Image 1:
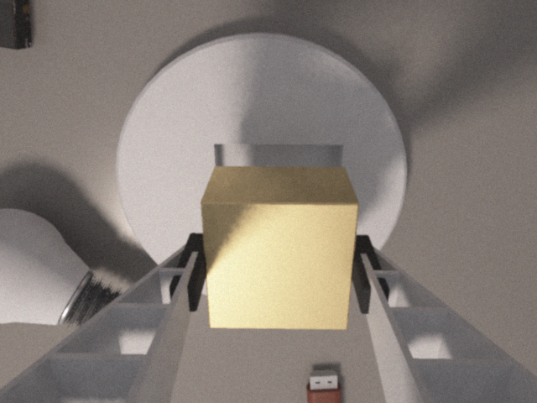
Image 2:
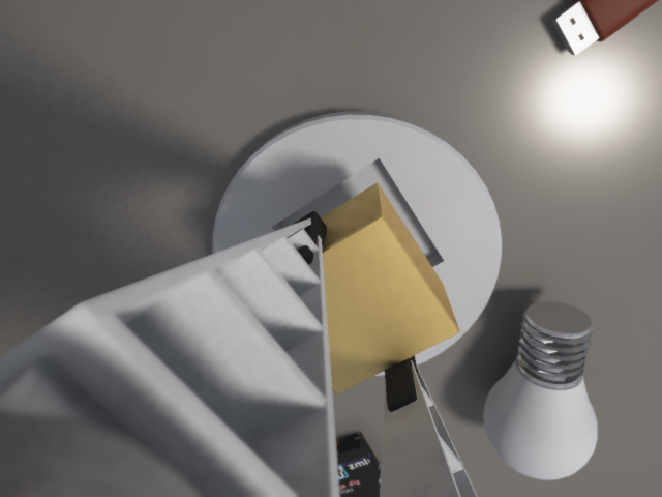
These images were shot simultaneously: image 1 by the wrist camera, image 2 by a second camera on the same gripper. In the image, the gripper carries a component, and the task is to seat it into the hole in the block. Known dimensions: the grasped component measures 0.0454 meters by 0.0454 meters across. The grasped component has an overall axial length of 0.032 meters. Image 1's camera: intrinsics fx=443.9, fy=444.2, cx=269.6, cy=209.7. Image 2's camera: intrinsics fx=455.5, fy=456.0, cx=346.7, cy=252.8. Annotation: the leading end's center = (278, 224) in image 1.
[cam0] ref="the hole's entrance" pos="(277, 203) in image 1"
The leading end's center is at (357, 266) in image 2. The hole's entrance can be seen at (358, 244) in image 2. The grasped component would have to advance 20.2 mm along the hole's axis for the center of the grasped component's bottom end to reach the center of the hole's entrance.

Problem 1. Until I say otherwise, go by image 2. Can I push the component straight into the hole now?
Yes. It's lined up and straight, so push it straight in.
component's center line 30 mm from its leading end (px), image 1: (278, 267)
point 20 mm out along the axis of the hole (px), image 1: (277, 225)
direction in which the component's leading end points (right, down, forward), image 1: [0.02, -0.42, 0.91]
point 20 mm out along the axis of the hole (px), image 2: (358, 266)
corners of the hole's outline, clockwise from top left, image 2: (271, 227), (379, 157), (444, 261), (341, 317)
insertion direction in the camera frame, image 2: [0.02, -0.42, 0.91]
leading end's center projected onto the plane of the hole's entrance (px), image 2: (357, 244)
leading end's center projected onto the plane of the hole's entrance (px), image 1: (278, 202)
